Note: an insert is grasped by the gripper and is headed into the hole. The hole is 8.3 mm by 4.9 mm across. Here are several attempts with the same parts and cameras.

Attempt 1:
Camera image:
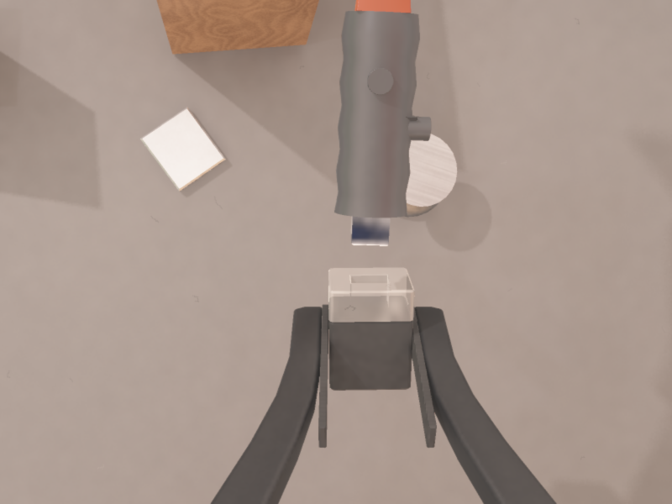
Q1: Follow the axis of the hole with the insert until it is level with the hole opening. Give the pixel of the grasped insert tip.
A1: (368, 298)

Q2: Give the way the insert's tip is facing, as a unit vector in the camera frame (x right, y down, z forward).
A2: [-0.04, 0.96, 0.28]

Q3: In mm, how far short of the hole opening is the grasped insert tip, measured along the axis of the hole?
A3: 12 mm

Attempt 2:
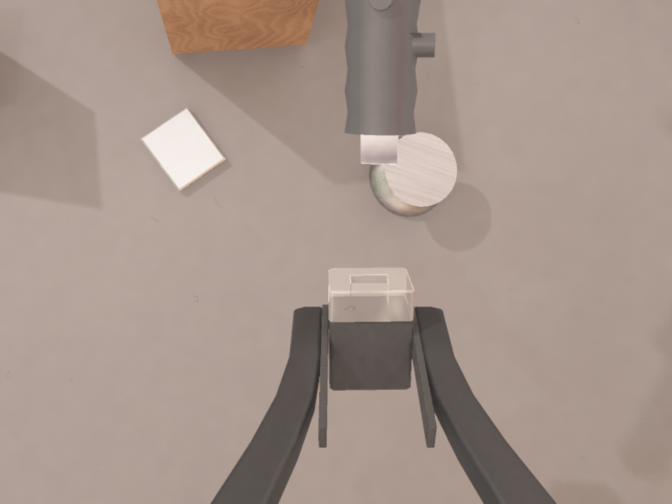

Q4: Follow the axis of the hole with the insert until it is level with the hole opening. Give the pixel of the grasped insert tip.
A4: (377, 283)

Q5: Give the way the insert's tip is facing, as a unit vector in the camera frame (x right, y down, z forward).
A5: [0.00, 0.95, 0.32]

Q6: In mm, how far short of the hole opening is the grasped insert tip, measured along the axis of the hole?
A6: 26 mm
